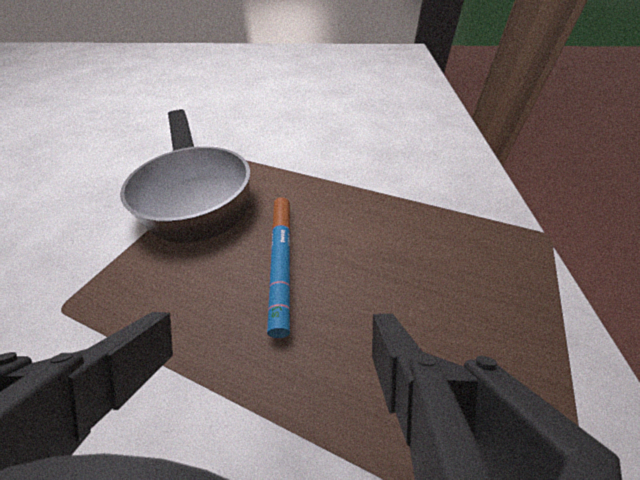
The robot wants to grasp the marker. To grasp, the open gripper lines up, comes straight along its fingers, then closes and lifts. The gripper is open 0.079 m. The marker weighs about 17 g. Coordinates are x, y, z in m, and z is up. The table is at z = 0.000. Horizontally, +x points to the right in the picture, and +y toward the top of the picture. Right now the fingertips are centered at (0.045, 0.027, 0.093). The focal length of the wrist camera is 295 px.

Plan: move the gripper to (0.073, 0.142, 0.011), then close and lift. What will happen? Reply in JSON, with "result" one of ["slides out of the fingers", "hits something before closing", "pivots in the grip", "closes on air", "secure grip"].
{"result": "hits something before closing"}

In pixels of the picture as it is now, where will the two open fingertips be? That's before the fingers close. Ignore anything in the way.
(284, 249) and (376, 249)

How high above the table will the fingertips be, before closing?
0.011 m
